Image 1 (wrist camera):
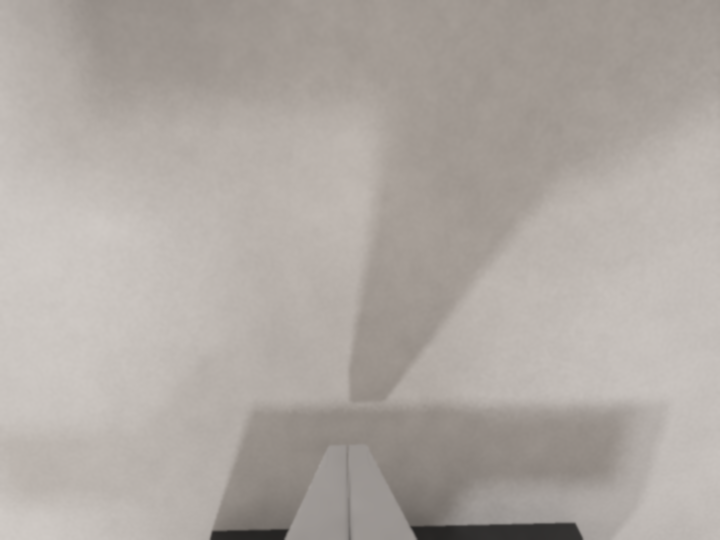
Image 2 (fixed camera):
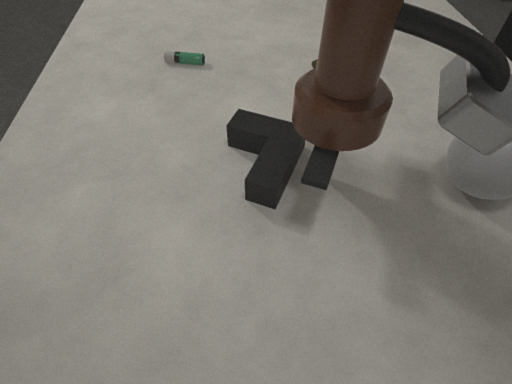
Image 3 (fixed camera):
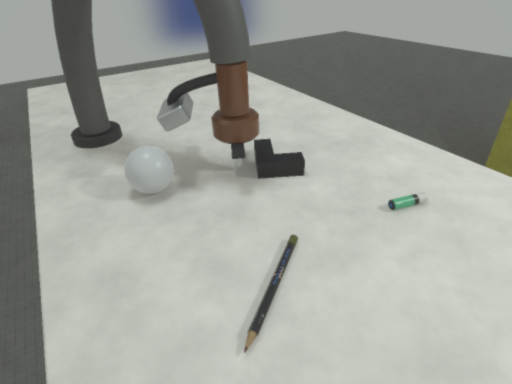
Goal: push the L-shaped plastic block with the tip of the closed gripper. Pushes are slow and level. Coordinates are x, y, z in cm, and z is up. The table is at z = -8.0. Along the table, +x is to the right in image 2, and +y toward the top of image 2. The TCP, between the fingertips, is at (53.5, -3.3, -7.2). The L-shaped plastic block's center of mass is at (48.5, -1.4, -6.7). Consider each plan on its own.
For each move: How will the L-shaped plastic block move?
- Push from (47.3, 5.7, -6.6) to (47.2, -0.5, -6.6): It slides, and turns counterclockwise by about 15° (seen from above).
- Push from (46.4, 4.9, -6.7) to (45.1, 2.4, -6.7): It slides, and turns counterclockwise by about 15° (seen from above).
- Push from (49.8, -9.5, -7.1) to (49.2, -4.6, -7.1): It slides, and turns clockwise by about 10° (seen from above).
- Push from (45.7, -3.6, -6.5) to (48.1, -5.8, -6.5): It slides, and turns counterclockwise by about 20° (seen from above).
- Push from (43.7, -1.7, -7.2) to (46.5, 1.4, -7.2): It slides, and turns clockwise by about 25° (seen from above).
